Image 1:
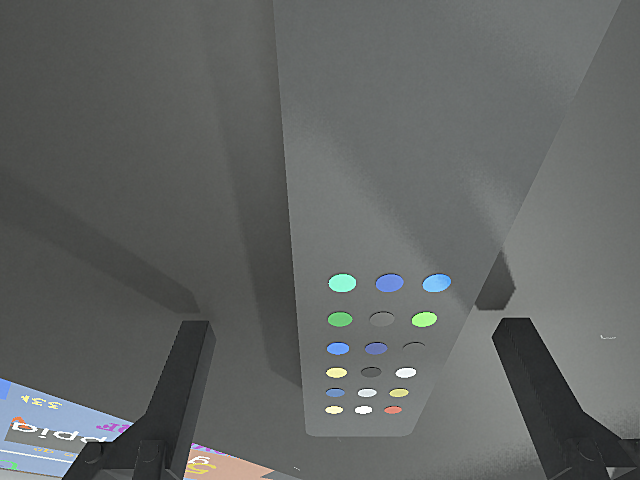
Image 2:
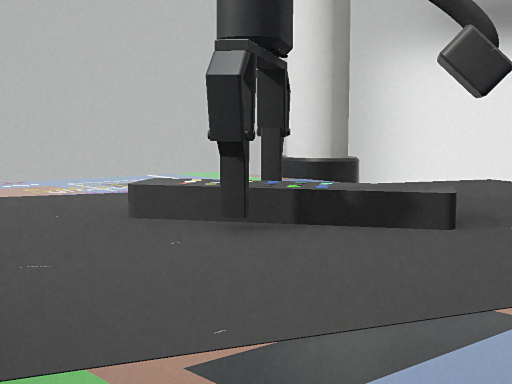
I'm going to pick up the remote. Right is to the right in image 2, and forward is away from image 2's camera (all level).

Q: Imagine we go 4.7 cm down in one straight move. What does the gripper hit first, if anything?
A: The table
